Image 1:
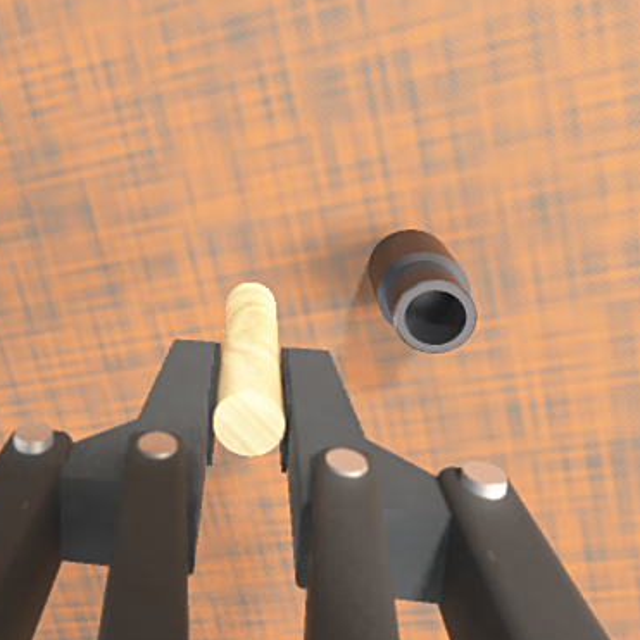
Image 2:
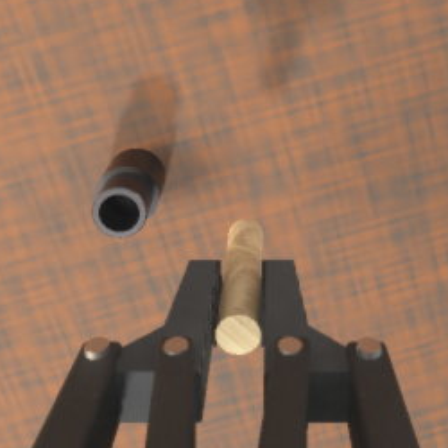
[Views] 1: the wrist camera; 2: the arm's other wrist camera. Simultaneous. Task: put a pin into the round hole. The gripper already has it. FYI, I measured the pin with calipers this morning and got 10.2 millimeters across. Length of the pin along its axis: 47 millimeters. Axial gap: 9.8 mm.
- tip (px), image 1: [250, 305]
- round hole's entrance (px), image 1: [435, 317]
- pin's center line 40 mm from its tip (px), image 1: [249, 400]
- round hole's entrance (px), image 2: [119, 213]
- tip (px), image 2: [245, 234]
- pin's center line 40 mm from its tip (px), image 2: [239, 316]
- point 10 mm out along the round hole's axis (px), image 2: [112, 227]
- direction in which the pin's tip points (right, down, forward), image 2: [0.00, -0.24, 0.97]
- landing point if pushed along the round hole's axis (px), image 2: [245, 220]
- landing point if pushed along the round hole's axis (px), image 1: [253, 288]
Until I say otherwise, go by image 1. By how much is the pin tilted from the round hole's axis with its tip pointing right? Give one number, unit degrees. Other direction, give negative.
-3.0
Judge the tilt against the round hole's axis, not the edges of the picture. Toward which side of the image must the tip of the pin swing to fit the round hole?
Right
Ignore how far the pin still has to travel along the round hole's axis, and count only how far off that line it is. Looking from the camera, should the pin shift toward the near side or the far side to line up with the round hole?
Far side
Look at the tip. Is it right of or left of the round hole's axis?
left
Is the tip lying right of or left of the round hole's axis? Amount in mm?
left, 37.3 mm
